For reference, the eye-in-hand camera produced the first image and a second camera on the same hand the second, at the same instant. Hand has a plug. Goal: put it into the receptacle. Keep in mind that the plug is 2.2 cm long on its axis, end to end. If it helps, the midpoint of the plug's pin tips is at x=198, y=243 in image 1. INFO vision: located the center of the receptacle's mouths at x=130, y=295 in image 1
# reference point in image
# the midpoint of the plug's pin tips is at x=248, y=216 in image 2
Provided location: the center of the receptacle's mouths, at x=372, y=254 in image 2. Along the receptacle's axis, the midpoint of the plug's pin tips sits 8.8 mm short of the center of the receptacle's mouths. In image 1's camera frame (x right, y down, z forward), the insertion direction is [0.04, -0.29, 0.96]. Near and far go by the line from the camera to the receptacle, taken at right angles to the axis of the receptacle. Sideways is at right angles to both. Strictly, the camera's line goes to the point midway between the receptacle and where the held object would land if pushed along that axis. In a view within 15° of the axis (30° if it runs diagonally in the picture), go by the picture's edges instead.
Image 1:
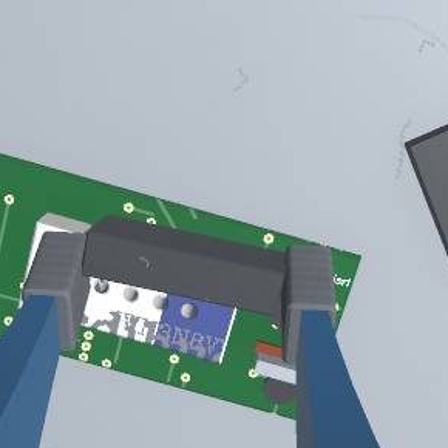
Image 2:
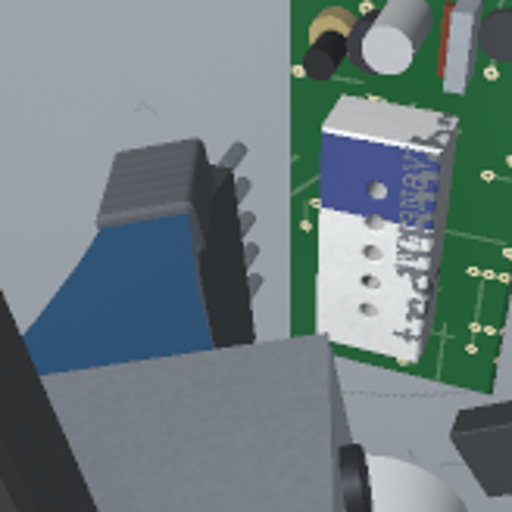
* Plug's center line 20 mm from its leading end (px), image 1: x=183, y=271
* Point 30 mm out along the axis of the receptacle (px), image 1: x=97, y=356
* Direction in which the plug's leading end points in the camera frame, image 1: [0.07, -0.25, 0.97]
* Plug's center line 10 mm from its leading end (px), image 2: x=215, y=265
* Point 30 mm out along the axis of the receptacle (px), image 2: x=294, y=407
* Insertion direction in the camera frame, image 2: [0.37, -0.64, 0.68]
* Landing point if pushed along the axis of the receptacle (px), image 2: x=273, y=178
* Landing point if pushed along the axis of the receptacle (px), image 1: x=202, y=231
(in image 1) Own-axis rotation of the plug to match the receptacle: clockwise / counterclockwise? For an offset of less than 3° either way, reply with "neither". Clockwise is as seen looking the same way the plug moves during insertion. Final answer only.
Clockwise
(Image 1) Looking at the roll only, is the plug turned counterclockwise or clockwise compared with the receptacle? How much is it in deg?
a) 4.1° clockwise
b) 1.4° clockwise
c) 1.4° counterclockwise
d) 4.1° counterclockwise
d
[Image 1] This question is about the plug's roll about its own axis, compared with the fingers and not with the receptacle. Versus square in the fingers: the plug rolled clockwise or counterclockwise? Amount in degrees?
Clockwise, 8.6°
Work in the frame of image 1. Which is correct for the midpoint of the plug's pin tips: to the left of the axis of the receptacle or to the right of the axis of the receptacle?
Right
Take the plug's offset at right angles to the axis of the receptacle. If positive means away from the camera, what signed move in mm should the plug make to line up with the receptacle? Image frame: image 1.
+15 mm
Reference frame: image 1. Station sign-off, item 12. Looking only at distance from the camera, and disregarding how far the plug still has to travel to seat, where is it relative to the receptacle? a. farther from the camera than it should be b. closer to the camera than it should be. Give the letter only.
b
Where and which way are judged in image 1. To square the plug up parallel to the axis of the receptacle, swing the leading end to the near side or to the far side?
Near side
